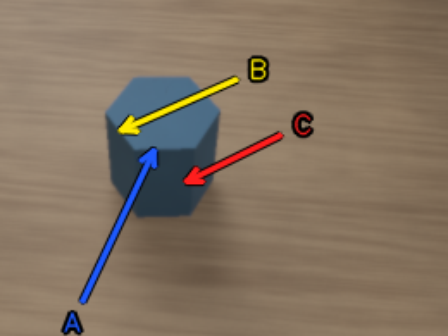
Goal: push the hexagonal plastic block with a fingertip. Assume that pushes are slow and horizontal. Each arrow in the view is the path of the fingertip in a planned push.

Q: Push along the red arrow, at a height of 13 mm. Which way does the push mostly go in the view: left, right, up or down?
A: left

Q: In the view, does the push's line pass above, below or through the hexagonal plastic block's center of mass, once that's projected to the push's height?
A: Below it

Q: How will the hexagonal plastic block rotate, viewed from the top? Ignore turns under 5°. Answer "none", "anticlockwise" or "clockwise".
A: clockwise
